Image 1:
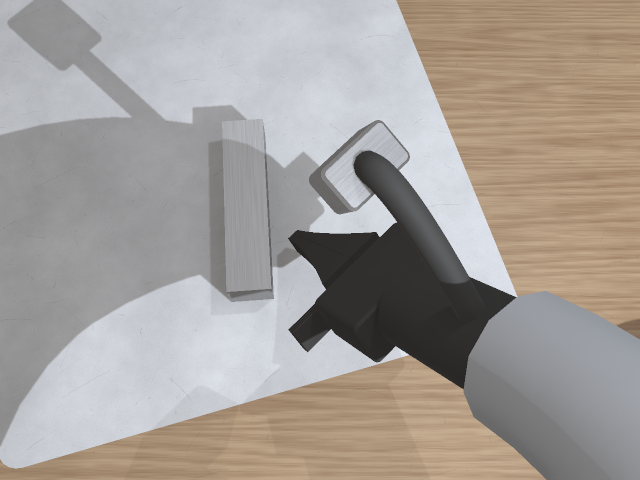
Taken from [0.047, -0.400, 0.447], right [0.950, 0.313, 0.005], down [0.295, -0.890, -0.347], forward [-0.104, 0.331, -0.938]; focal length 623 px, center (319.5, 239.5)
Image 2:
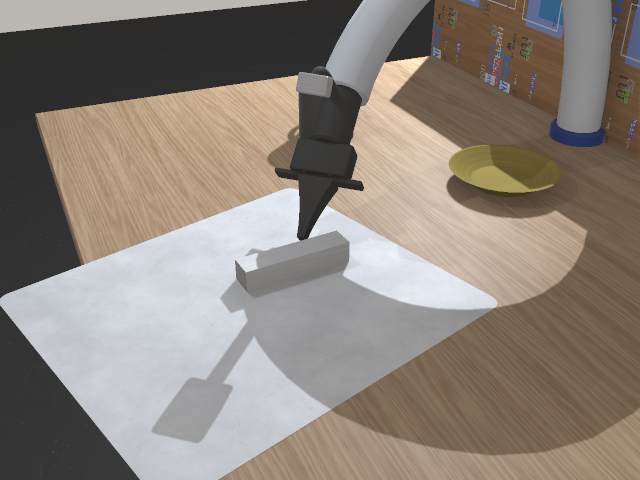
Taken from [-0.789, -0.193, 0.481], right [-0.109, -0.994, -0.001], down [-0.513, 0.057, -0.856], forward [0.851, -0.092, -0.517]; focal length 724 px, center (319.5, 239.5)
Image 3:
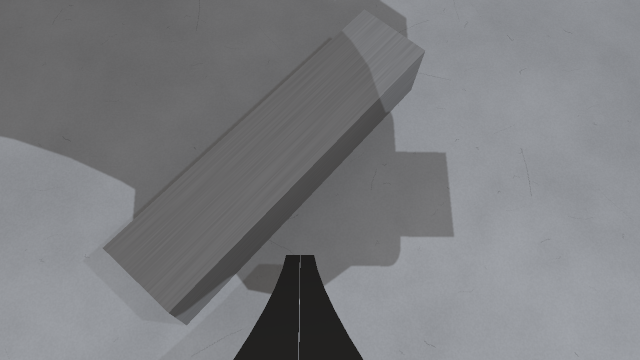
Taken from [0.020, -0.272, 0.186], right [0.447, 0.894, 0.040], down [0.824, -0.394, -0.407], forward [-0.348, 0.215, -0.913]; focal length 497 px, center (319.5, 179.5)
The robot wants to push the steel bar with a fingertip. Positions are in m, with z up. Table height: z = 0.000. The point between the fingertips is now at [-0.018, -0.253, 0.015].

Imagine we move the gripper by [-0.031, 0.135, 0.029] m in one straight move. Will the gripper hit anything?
No.
